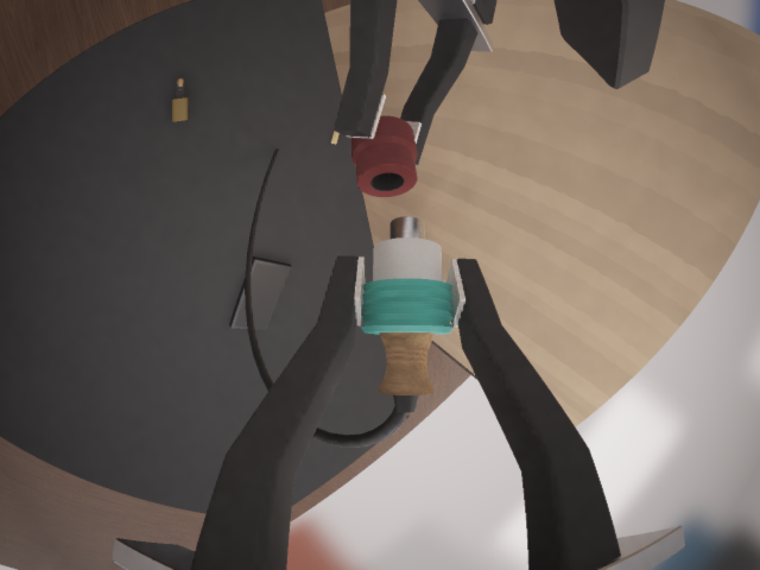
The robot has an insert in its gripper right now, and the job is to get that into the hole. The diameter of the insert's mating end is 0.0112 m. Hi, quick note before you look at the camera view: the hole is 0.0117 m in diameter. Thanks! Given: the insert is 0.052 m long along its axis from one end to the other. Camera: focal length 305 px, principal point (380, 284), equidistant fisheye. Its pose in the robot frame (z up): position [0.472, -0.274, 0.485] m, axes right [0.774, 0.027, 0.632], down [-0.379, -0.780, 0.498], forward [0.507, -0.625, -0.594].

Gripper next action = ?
Tilt the insert's back end 6° right and 2° toward the camera, pivoting on its tip. Shift the insert 5 mm left and 4 mm away from the camera. Then guide it straight in.

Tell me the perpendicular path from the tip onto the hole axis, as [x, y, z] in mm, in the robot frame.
[-2.3, -3.7, -4.7]

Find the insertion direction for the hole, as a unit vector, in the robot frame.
[0.44, 0.60, -0.67]

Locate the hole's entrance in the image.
(387, 182)

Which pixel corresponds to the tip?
(407, 223)

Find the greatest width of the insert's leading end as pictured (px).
33 px

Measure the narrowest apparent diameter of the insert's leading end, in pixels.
13 px

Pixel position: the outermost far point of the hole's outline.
(388, 190)

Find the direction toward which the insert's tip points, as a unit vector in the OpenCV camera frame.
[0.02, -0.98, 0.20]

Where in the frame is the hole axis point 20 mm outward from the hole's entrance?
(392, 232)

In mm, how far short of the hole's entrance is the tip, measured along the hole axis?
19 mm

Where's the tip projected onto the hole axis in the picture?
(391, 229)

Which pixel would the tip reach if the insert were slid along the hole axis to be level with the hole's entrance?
(401, 175)
